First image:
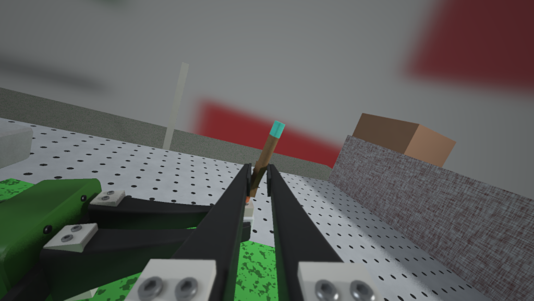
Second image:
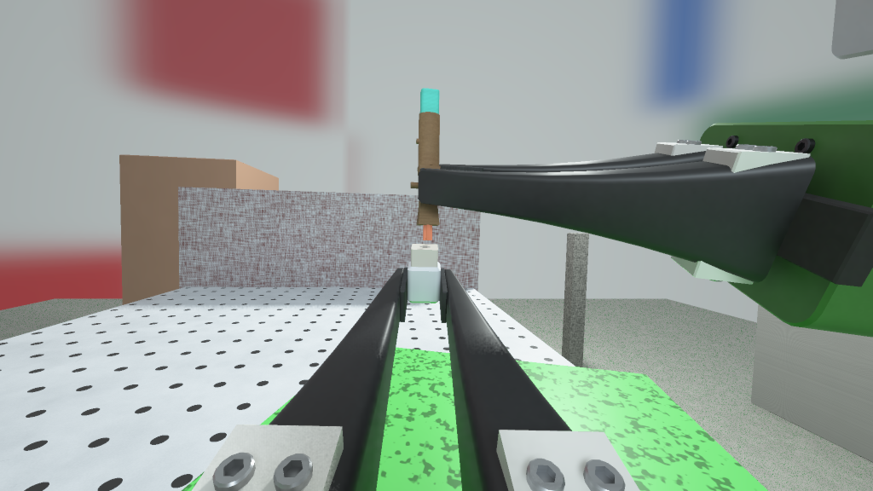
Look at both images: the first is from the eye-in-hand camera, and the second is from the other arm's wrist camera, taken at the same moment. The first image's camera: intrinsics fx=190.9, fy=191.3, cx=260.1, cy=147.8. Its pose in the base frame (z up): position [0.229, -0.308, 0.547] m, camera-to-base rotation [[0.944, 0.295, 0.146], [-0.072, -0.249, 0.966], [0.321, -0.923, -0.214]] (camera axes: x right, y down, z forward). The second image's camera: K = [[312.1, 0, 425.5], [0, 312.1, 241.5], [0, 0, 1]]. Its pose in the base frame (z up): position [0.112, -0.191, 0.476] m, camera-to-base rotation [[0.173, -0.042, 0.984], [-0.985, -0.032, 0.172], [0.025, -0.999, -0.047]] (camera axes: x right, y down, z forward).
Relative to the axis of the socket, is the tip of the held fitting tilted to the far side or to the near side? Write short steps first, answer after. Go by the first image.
If it were straight, the held fitting would be seen about 59° from end-on
It's seen about 64° from end-on
Its rear end leans 64 - 59 = 5° to the far side, so its tip points to the near side
Final answer: near side

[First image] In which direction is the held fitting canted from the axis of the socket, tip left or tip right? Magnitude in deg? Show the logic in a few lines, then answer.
Tip at (246, 201)
50 mm back along its center line: (270, 145)
If it were straight, that would be at (256, 142)
The difference has a component of 14.4 px right
At about 1.31 px/mm, that's 14.4 / 1.31 = 11.0 mm
Its rear end leans asin(11.0 / 50) = 13° that way, so its tip points left
Final answer: 13° left

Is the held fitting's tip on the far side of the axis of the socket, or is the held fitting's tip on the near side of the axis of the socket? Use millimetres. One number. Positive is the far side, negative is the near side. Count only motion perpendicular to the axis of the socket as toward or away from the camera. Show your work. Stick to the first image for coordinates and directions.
The first image: tip at (246, 201), socket at (245, 203)
The second image: tip at (427, 240), socket at (424, 246)
Let g be the gap along the axis, d the offset away from the first image's camera, and s the offset to the right in the first image
s ≈ -0.2 mm
In the first image it looks 2.0 mm out along the axis: 0.85 g + 0.53 d = 2.0
In the second image it looks 1.2 mm across the axis (right is positive): -0.97 d + 0.26 s = 1.2
Solving: g = 3.2 mm, d = -1.3 mm
Final answer: -1.3
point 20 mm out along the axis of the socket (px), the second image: (425, 203)
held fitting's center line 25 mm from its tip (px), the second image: (428, 186)
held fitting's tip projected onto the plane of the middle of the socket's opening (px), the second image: (427, 247)
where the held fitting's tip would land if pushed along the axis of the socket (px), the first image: (245, 204)

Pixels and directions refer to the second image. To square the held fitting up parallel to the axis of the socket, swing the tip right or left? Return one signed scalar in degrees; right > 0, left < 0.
0

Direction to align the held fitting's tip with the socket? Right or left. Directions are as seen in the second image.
left

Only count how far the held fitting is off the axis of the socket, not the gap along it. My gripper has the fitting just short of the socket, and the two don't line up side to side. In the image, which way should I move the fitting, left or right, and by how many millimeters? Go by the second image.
Left, 1.2 mm
